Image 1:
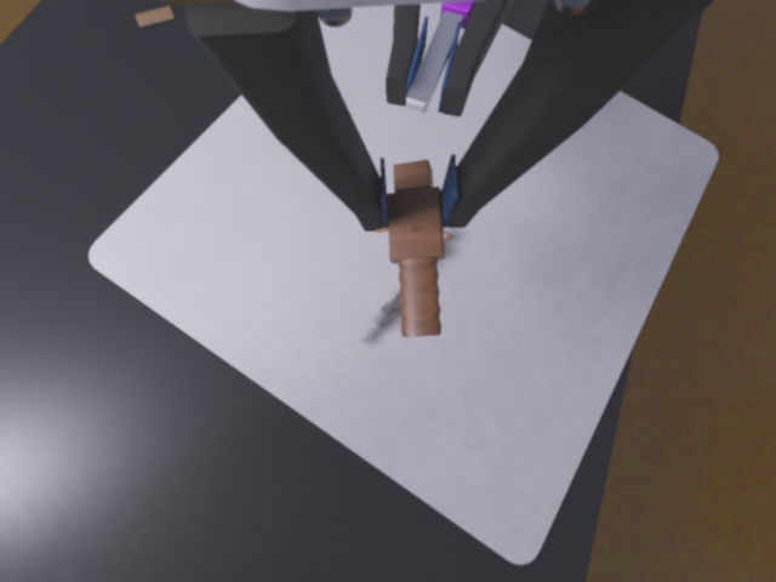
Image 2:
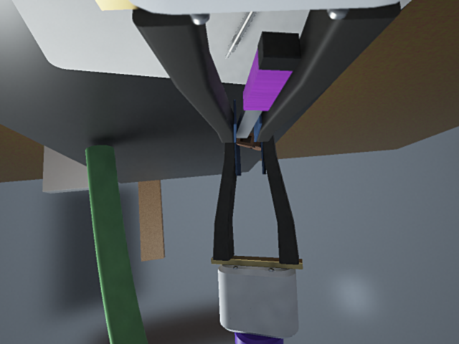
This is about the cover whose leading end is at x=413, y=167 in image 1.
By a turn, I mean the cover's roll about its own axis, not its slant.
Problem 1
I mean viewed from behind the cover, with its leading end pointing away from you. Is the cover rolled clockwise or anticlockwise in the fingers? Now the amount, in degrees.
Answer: Anticlockwise, 14°

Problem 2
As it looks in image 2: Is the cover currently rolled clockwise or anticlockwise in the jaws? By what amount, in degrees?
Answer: Clockwise, 14°
